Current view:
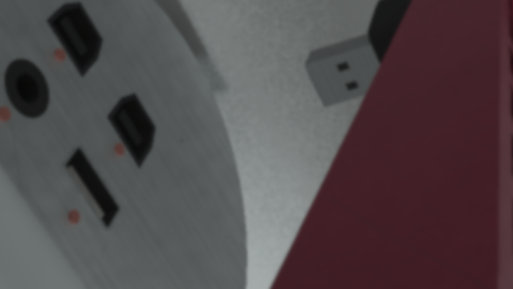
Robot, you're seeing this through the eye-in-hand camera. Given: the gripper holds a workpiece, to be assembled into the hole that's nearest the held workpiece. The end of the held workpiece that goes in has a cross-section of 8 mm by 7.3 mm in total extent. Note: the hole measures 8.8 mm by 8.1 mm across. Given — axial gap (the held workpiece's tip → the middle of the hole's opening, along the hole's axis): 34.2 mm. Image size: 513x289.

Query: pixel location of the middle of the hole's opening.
(134, 126)
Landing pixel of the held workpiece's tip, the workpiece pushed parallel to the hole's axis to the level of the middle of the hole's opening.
(127, 135)
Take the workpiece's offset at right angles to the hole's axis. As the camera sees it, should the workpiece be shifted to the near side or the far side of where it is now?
the far side
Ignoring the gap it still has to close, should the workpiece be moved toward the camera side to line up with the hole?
No
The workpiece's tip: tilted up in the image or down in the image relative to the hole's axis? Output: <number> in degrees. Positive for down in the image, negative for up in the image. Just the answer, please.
0
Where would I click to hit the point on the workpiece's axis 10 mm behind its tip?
(376, 57)
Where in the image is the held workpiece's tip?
(318, 74)
